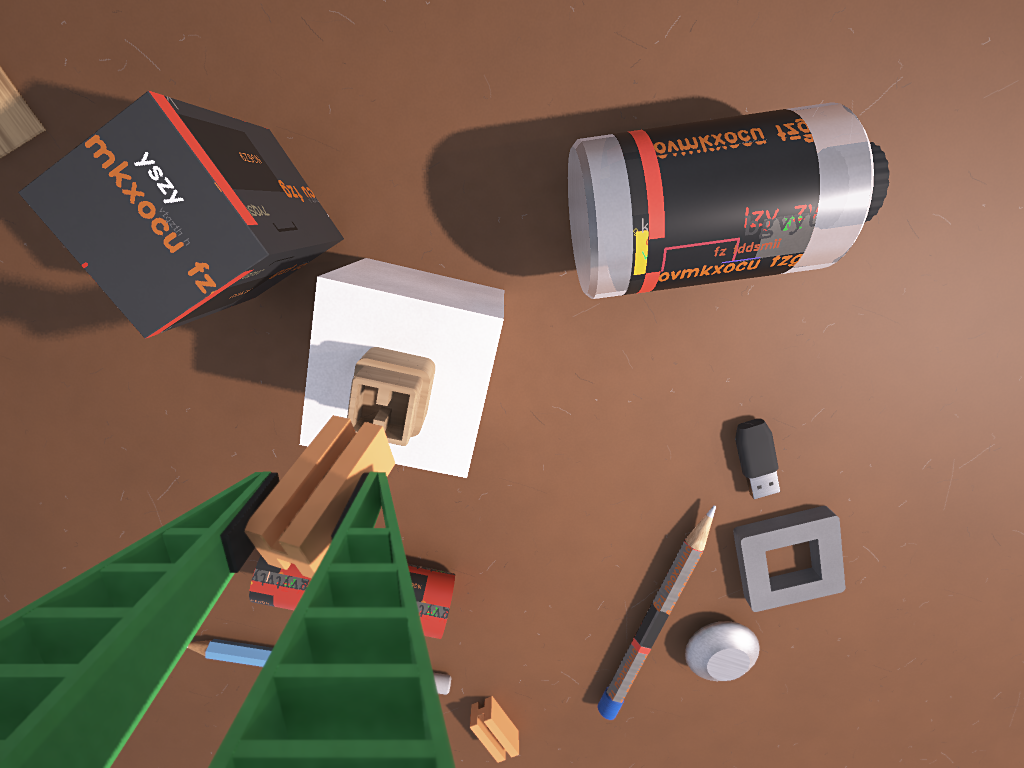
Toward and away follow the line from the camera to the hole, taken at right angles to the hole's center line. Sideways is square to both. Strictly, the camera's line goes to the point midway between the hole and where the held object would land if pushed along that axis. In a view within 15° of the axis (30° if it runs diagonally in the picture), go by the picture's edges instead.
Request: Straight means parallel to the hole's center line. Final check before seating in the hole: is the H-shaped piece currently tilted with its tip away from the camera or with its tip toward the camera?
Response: It is tilted with its tip 30° toward the camera.

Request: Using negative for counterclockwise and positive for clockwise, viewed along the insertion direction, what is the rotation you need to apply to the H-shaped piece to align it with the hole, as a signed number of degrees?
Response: +13°

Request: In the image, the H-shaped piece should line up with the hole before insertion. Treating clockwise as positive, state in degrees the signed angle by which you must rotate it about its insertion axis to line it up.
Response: +13°

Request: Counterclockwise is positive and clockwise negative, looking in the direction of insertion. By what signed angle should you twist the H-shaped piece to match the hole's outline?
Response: -13°

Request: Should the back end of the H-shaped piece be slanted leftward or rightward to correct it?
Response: It should be slanted rightward.

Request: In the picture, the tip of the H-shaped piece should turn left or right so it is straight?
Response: left

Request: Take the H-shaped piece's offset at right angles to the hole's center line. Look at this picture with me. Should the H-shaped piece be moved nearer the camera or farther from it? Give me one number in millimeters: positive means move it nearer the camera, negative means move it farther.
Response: -1.5 mm
